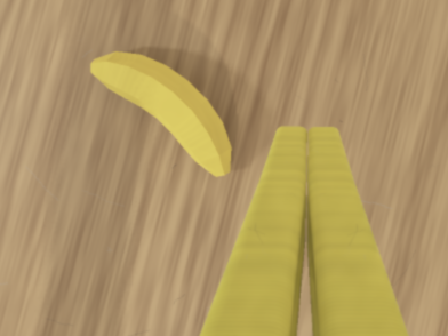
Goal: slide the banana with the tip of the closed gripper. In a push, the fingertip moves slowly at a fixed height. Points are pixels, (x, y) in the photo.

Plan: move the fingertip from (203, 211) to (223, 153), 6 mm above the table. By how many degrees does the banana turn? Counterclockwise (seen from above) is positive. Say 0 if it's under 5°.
17
